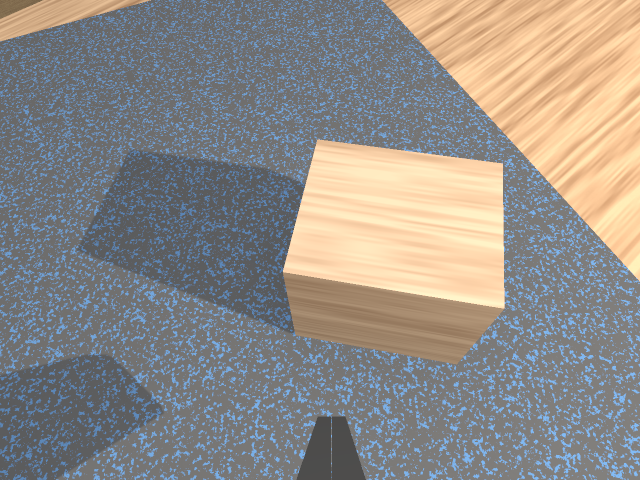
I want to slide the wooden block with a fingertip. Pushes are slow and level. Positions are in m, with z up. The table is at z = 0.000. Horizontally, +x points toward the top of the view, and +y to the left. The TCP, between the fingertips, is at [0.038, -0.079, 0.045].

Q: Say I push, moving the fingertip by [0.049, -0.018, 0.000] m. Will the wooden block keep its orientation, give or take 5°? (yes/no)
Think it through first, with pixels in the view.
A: The push goes from [331, 439] to [385, 270].
In the view, it goes mostly up.
The center of mass is at [390, 256]. Projected to the push's height, it's at [395, 232].
The push's line passes through the center of mass.
Pushing up, through the center of mass, slides it with almost no turn.
Answer: yes

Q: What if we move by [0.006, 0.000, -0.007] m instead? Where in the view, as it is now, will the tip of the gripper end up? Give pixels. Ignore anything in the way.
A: [331, 418]
